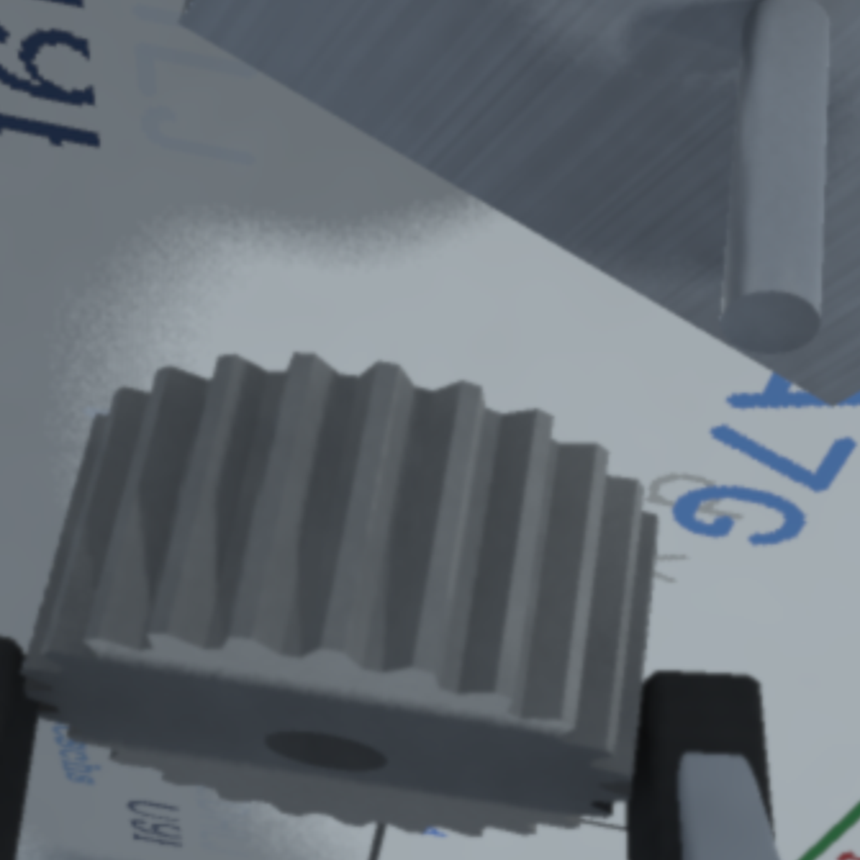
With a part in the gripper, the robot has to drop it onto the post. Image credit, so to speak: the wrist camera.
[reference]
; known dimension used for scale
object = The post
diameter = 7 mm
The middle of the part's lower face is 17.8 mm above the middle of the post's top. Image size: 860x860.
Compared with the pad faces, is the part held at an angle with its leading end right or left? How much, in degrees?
7 degrees right
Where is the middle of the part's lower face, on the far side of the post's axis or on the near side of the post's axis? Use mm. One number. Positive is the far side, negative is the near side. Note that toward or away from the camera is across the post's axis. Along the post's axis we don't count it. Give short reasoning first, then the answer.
Leading end at [373, 507], post at [769, 323]
Gap along the axis ≈ 17.8 mm
Pushed straight on, it lands at [414, 306]
Its miss has a component of 24.6 px to the far side
Scale that way ≈ 8.89 px/mm
Offset = 24.6 / 8.89 = 2.8 mm
Final answer: +2.8
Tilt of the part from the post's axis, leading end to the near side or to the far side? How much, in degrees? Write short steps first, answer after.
Leading end at [373, 507]
10 mm back along its center line: [346, 642]
If it were straight, that would be at [346, 636]
The difference has a component of 7.4 px to the far side
At about 6.97 px/mm, that's 7.4 / 6.97 = 1.1 mm
Its back end leans asin(1.1 / 10) = 6° that way, so its leading end points to the near side
Final answer: 6 degrees to the near side
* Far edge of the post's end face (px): [760, 353]
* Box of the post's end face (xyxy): [720, 290, 819, 353]
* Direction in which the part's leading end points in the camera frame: [0.15, -0.90, 0.40]
